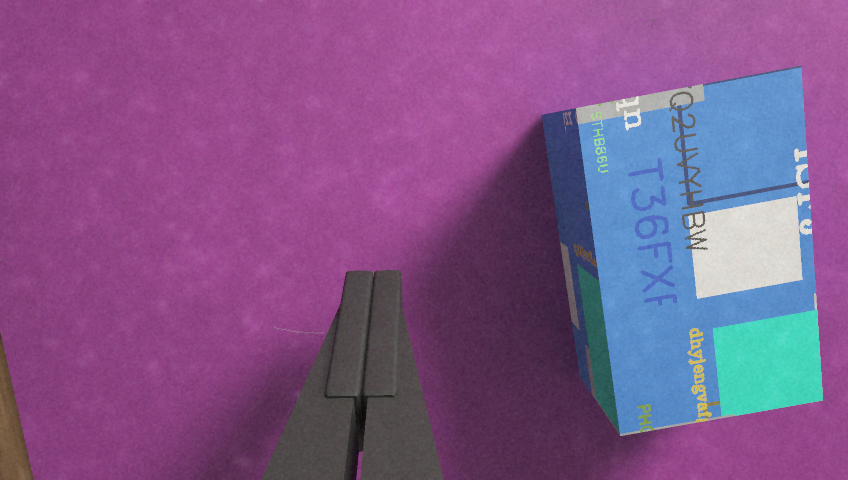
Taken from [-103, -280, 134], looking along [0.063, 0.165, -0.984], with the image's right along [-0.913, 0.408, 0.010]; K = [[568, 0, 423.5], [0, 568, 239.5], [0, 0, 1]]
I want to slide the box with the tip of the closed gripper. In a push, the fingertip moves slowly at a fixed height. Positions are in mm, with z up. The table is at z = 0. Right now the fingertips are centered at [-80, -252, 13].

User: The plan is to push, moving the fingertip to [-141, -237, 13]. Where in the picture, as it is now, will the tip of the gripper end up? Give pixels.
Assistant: [660, 247]

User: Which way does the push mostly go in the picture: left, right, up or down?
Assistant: right

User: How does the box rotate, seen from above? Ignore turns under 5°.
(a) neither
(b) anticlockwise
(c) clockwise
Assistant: a
